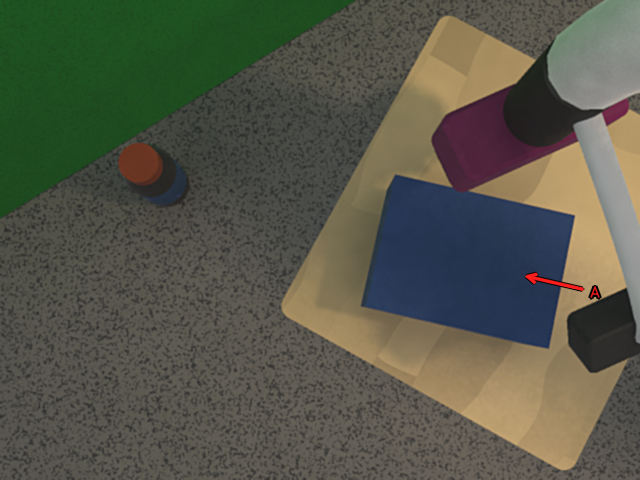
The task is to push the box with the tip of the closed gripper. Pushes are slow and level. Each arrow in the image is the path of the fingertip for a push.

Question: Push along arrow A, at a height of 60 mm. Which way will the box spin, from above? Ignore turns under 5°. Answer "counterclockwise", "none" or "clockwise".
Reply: none
